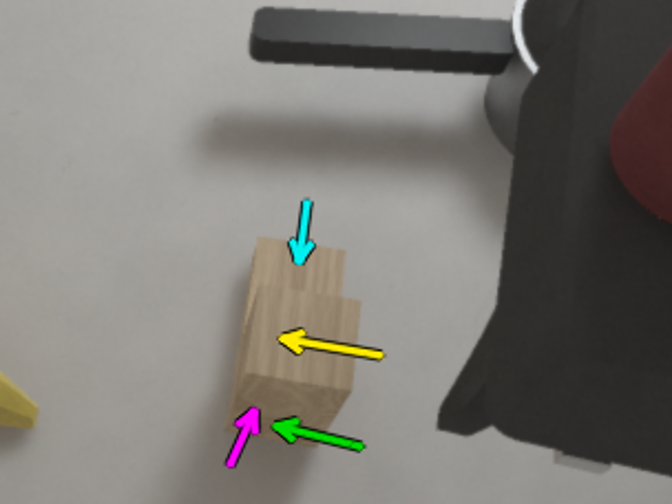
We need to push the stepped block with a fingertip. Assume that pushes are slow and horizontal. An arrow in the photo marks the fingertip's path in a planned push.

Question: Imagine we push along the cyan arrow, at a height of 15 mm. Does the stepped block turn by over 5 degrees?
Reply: No
